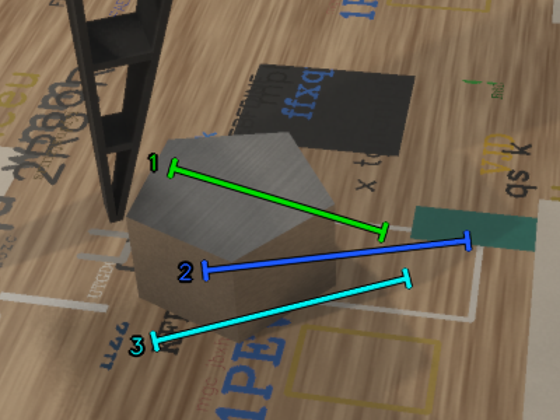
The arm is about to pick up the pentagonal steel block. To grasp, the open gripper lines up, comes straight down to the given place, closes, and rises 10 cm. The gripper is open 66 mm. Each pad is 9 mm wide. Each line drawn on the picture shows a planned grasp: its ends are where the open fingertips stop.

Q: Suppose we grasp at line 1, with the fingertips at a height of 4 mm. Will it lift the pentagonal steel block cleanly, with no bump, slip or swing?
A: No
